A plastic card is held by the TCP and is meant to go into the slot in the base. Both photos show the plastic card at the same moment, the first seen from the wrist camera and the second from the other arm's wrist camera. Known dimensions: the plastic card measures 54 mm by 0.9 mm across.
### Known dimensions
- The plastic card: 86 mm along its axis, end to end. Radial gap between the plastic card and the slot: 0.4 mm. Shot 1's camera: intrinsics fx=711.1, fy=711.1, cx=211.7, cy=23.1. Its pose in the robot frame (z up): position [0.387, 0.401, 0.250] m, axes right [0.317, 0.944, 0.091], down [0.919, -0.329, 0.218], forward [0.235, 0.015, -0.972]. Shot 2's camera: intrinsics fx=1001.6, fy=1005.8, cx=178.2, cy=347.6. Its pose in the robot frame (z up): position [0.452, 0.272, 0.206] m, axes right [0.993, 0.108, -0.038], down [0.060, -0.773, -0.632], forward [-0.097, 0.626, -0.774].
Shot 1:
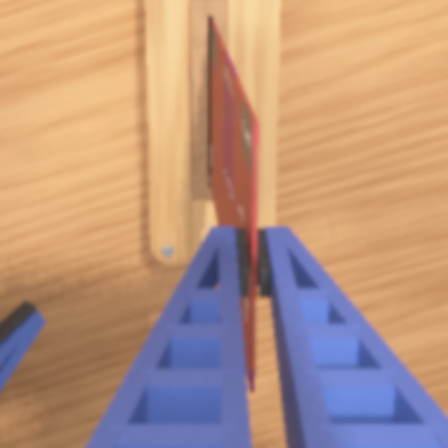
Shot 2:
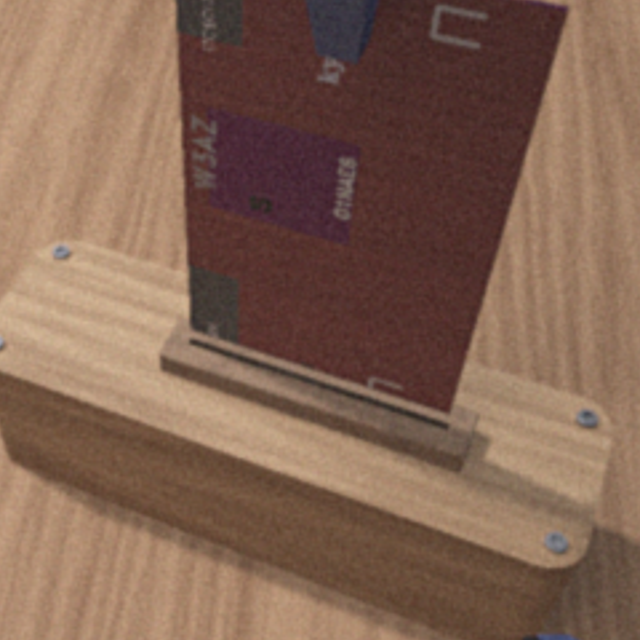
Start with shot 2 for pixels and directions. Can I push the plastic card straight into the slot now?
Yes. It's lined up and straight, so guide it straight in.
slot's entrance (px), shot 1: (210, 103)
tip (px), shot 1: (212, 107)
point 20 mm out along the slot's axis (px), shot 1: (216, 127)
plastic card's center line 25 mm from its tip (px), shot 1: (220, 138)
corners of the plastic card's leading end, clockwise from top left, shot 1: (210, 23), (213, 23), (213, 186), (210, 186)
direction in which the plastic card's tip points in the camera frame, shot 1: [-0.09, -0.22, 0.97]
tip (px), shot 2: (315, 369)
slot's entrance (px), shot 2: (314, 382)
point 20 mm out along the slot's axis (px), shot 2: (321, 316)
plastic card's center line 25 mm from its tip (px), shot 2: (324, 283)
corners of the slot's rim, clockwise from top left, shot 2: (194, 338), (446, 422), (444, 429), (190, 344)
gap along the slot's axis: 4 mm
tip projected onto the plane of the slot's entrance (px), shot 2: (314, 381)
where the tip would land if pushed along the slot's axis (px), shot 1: (211, 103)

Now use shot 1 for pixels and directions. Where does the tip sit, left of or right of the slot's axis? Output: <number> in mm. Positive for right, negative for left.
0
